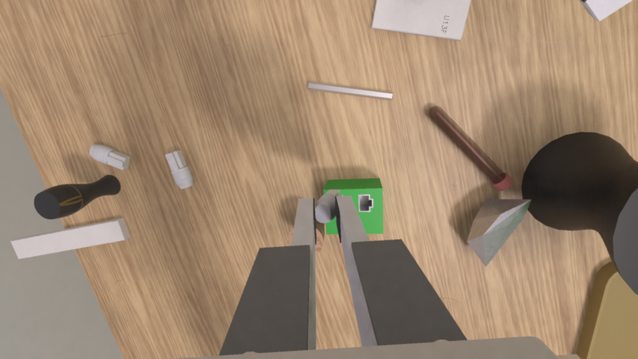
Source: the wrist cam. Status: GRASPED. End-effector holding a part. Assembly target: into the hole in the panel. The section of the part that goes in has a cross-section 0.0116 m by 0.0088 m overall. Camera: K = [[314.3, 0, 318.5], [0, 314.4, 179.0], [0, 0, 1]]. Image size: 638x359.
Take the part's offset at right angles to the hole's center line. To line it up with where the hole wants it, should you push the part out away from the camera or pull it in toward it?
Push out
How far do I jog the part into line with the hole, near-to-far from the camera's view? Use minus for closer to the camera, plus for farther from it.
+10.2 mm
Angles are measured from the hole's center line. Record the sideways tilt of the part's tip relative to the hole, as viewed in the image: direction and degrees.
Right, 8°
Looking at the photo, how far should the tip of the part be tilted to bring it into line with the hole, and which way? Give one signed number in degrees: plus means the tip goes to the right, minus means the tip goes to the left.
-8°
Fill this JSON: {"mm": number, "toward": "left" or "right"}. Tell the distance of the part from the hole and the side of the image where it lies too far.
{"mm": 20.8, "toward": "left"}
